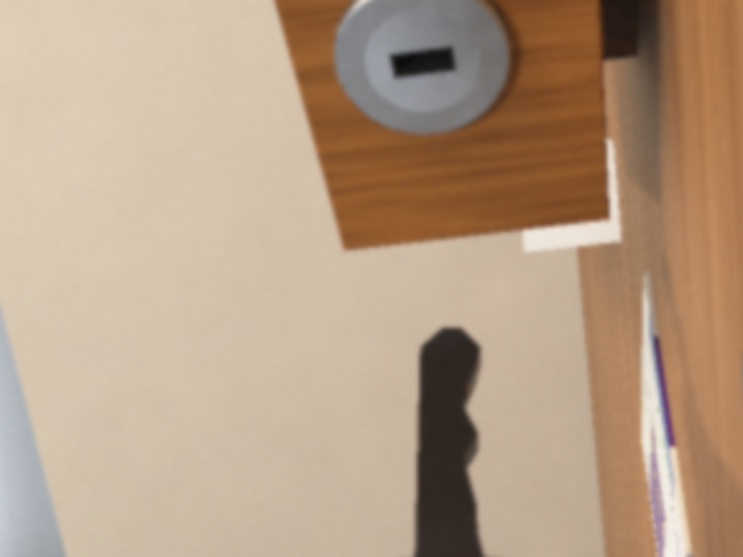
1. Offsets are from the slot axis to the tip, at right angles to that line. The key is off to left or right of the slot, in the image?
Right
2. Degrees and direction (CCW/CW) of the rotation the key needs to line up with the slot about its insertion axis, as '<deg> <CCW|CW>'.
8 CCW
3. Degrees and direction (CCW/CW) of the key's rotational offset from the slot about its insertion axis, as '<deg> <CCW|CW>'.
8 CW
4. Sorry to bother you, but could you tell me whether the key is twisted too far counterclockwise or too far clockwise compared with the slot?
Clockwise
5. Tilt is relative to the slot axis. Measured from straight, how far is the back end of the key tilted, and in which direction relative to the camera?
3°, toward the camera
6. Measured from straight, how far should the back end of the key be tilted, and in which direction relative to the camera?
3°, away from the camera
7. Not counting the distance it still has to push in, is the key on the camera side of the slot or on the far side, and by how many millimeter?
On the far side, 15 mm.
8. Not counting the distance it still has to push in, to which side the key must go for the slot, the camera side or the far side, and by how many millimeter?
To the camera side, 15 mm.
